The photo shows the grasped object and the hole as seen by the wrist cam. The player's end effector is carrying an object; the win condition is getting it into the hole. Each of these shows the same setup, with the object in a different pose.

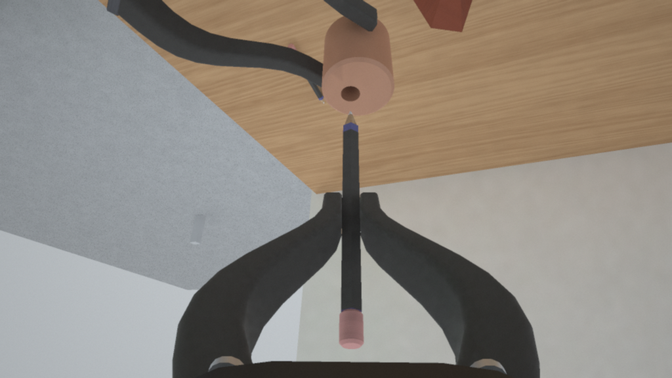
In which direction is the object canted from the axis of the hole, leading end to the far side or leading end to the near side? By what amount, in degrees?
0°
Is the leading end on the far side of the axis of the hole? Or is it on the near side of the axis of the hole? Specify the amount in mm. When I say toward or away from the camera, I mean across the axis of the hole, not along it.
0.0 mm
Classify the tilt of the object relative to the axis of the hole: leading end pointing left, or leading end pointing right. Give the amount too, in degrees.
0°
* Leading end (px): (350, 111)
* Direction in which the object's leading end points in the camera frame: [0.02, -0.78, 0.62]

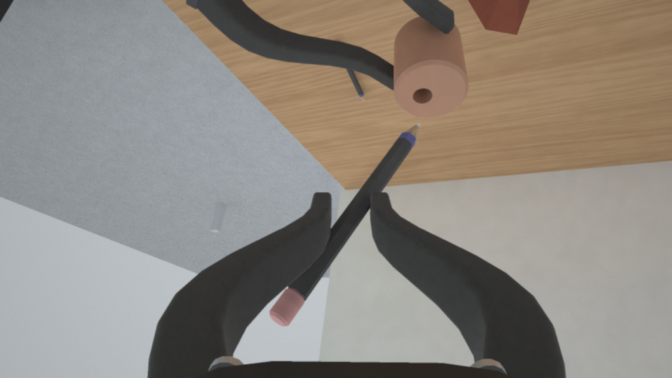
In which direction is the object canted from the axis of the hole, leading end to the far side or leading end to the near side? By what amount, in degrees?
6° to the far side
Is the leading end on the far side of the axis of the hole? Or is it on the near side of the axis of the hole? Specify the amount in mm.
0.5 mm to the near side
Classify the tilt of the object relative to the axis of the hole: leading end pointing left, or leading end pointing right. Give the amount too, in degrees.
26° right
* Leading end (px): (419, 123)
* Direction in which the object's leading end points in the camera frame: [0.52, -0.67, 0.53]
